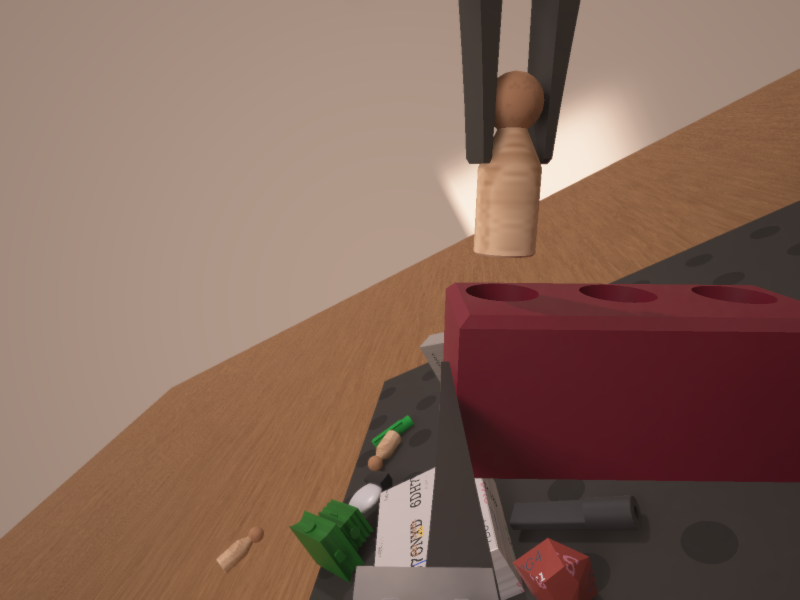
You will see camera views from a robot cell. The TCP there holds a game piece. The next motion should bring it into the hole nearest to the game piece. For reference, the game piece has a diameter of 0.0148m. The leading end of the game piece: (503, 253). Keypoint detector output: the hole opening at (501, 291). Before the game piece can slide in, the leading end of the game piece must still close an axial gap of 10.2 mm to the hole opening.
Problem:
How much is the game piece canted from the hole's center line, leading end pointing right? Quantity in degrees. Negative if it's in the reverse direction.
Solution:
0
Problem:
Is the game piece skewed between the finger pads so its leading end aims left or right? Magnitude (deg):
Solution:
Left, 1 degree
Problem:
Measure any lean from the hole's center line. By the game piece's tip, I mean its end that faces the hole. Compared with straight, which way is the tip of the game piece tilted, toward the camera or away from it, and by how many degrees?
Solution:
Toward the camera, 2°
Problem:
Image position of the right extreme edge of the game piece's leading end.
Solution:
(532, 255)
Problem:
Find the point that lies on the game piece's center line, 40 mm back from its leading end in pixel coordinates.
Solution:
(515, 77)
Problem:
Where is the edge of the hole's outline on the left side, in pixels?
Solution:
(465, 289)
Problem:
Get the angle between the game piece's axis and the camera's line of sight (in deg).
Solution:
83 degrees
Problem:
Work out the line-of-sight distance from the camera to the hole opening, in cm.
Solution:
12.5 cm
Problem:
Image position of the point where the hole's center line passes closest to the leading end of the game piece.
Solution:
(504, 252)
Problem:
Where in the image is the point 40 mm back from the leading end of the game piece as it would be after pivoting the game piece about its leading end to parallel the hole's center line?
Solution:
(515, 76)
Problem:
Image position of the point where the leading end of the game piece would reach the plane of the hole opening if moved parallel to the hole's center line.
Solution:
(501, 294)
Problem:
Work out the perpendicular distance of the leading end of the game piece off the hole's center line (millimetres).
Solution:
2.6 mm
